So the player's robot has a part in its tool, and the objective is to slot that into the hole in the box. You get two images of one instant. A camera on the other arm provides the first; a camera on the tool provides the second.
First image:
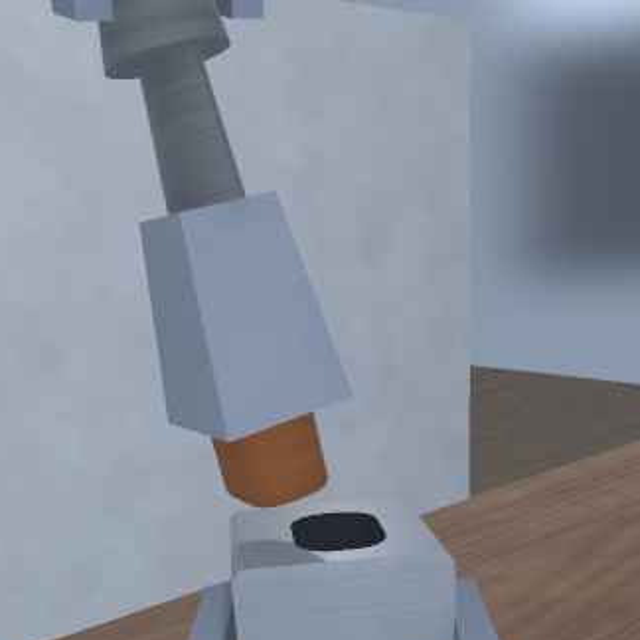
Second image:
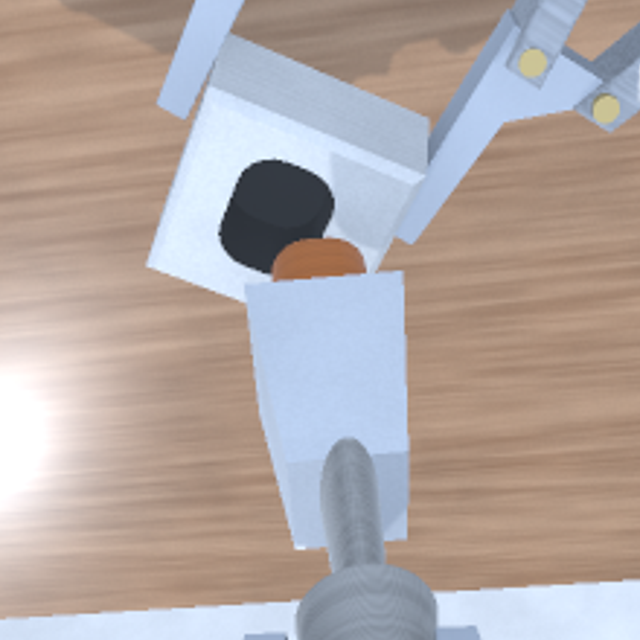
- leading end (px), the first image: (277, 487)
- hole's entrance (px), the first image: (337, 530)
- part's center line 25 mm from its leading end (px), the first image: (243, 355)
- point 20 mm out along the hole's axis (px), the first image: (331, 424)
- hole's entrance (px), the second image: (275, 220)
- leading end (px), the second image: (319, 288)
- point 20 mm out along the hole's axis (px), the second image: (262, 291)
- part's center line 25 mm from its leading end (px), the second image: (333, 386)
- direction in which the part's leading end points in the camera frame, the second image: [-0.11, -0.75, 0.65]
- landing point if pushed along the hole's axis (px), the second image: (323, 259)
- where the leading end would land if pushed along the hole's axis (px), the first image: (280, 528)
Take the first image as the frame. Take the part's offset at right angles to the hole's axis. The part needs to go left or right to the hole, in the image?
Right
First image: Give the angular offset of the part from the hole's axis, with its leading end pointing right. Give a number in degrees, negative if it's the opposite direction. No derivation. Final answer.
+9
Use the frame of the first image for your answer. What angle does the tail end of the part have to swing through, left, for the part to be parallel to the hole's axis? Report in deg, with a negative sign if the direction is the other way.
-9
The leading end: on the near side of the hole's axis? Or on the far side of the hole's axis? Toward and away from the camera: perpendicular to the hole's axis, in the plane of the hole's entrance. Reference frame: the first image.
far side
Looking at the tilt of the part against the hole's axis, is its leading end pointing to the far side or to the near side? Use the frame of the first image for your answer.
far side
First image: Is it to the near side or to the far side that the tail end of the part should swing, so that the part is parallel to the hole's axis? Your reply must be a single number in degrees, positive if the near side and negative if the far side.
-4
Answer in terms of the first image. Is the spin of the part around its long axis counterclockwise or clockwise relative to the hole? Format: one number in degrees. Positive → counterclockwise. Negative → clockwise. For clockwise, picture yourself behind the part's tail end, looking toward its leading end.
+24
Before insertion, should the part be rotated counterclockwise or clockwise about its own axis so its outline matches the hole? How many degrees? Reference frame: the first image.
24° clockwise
